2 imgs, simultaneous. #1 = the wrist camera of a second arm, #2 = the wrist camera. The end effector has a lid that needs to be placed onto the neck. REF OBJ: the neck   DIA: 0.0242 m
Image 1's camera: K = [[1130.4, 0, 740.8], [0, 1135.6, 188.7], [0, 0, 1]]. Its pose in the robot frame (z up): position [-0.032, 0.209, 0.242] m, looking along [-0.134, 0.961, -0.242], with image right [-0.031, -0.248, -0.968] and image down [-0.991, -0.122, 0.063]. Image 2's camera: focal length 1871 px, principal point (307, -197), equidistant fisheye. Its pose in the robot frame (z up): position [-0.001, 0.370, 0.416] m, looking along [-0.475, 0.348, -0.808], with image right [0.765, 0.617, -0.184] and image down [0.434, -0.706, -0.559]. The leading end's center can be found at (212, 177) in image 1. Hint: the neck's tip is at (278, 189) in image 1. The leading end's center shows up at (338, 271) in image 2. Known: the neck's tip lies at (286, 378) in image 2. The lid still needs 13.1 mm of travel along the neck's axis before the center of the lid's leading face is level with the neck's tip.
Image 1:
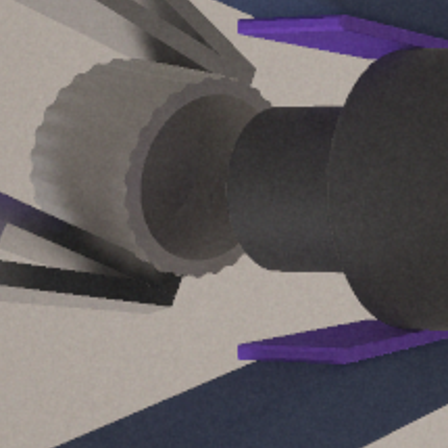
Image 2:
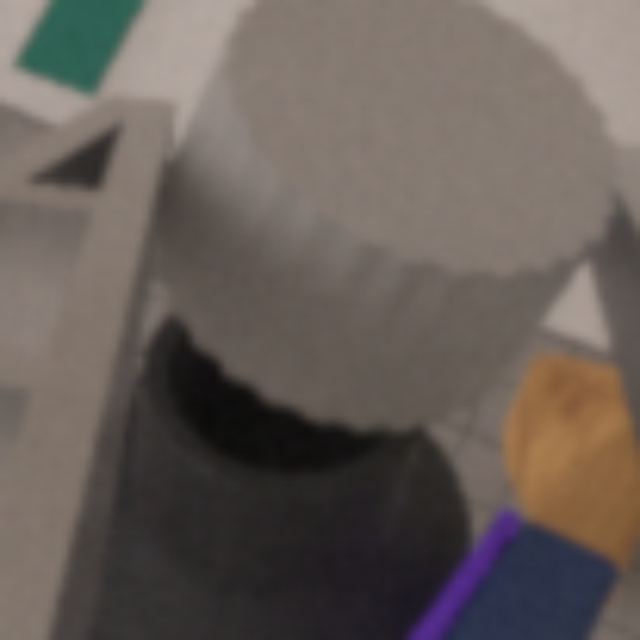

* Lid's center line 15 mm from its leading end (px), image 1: (139, 160)
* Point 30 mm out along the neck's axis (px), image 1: (106, 189)
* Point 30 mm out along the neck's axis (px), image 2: (332, 126)
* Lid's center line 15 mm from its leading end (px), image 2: (409, 144)
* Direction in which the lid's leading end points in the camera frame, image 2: [-0.34, 0.78, 0.52]
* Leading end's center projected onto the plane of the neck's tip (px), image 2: (318, 371)
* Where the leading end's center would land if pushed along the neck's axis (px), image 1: (288, 177)
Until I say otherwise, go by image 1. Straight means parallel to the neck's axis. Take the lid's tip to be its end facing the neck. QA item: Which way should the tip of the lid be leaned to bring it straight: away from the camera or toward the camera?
The tip should be leaned 7° away from the camera.
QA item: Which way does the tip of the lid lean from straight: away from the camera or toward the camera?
The tip leans 7° toward the camera.
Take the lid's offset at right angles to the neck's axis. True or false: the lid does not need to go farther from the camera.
True
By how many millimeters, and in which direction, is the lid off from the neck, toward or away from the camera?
2.3 mm away from the camera
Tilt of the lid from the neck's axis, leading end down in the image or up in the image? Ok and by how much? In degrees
Down, 11 degrees
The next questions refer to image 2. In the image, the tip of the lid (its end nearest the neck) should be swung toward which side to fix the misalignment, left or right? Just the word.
right
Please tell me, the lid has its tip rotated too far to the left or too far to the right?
Too far to the left.
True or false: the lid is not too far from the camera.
False
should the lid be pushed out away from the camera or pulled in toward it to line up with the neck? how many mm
pulled in toward the camera, 1.4 mm
